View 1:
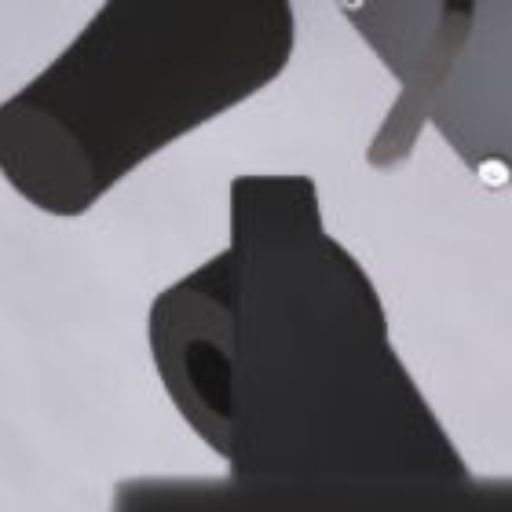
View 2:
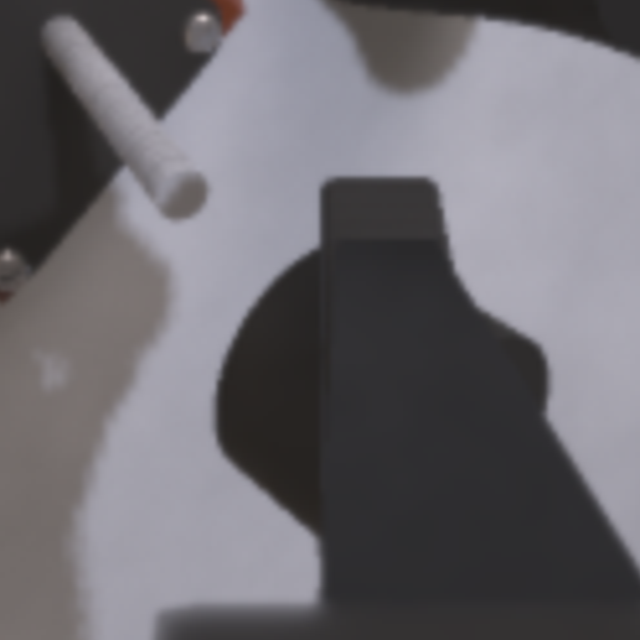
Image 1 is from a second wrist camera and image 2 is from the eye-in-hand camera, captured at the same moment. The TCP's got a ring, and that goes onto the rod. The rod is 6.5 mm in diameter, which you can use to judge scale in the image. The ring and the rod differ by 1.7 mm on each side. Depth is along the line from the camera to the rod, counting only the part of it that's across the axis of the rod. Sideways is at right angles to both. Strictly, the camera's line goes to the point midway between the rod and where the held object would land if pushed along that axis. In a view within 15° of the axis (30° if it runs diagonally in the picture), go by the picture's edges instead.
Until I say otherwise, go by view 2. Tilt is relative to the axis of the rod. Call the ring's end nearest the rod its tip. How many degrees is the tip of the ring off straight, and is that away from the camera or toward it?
12°, toward the camera
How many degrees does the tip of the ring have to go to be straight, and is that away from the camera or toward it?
12°, away from the camera
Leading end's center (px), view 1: (313, 300)
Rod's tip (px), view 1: (385, 158)
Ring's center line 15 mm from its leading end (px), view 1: (234, 363)
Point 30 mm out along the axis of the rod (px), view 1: (323, 276)
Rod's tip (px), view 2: (182, 195)
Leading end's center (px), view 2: (308, 354)
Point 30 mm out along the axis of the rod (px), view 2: (291, 338)
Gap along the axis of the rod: 33.7 mm
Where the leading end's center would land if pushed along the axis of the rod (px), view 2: (181, 189)
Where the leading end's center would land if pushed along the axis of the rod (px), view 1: (385, 162)
